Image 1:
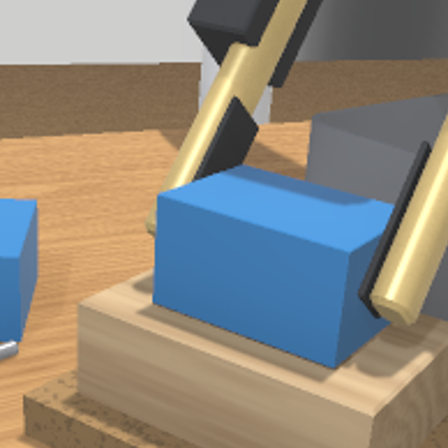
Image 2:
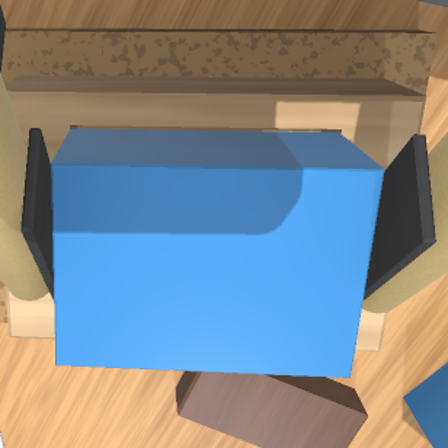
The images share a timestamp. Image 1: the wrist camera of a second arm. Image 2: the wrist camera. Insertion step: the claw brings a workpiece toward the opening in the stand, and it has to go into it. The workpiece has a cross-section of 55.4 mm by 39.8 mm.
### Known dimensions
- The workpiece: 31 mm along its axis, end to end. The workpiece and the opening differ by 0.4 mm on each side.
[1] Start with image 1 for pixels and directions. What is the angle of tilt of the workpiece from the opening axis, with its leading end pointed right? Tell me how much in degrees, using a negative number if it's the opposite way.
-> +0.1
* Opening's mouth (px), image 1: (279, 310)
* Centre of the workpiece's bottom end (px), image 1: (278, 309)
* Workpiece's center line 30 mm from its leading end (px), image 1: (289, 205)
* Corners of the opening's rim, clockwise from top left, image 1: (151, 303), (235, 261), (402, 316), (335, 371)
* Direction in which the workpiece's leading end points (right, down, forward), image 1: [-0.10, 0.91, 0.41]
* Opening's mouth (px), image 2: (198, 219)
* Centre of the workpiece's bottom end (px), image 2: (197, 221)
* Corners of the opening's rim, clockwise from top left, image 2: (69, 125), (341, 129), (317, 307), (71, 298)
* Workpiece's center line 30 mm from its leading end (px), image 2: (207, 274)
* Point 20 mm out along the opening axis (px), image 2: (204, 252)
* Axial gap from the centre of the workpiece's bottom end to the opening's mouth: 0.2 mm
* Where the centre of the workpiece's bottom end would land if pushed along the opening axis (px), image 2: (197, 220)
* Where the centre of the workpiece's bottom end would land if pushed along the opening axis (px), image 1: (278, 310)
